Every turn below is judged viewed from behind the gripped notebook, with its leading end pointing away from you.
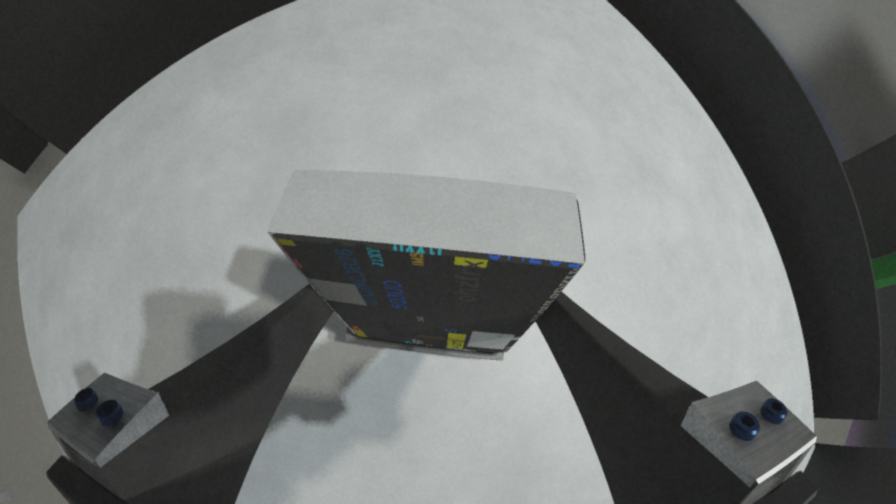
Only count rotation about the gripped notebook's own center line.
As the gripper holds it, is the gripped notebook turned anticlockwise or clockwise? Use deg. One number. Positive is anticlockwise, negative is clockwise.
-7
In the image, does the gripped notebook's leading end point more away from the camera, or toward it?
away
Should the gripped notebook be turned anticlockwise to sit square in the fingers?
yes
